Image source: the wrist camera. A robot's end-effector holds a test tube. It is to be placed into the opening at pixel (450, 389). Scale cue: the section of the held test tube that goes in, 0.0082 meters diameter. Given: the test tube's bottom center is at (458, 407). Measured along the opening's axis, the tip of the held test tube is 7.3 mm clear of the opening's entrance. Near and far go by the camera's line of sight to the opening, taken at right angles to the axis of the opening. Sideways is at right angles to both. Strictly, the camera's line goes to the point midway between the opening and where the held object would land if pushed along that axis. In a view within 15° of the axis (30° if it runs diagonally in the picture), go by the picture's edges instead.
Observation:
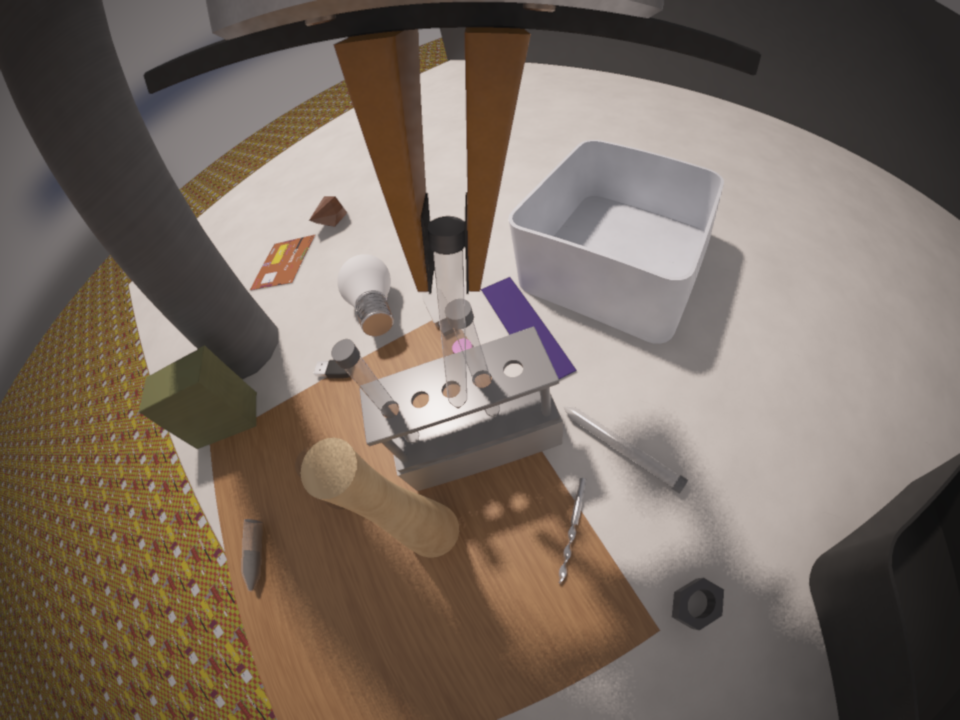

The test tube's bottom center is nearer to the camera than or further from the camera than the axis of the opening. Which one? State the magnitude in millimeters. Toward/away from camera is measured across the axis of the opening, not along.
14 mm nearer
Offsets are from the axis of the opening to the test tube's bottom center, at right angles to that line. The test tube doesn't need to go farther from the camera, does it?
Yes, it does.
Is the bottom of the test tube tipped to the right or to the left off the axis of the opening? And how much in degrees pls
11° left
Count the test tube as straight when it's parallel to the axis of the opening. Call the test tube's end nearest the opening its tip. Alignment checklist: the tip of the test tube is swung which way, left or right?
left
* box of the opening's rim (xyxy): [441, 380, 460, 398]
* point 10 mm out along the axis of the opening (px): (445, 378)
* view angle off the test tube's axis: 30°
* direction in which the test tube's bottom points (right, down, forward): [0.00, 0.62, 0.79]
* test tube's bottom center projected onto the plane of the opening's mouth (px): (461, 414)
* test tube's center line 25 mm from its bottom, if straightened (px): (443, 377)
